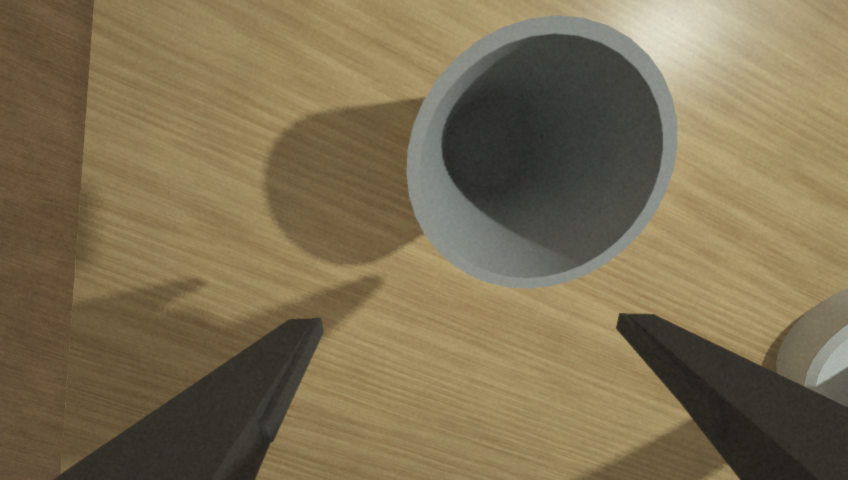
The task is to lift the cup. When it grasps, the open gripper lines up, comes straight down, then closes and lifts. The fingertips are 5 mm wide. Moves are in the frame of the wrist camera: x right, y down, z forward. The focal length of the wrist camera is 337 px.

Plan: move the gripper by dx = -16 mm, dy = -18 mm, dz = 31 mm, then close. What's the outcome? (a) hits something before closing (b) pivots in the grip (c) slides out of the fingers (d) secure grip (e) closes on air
a

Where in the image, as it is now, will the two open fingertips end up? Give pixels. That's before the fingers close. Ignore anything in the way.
[303, 251] and [520, 247]

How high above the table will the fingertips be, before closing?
61 mm
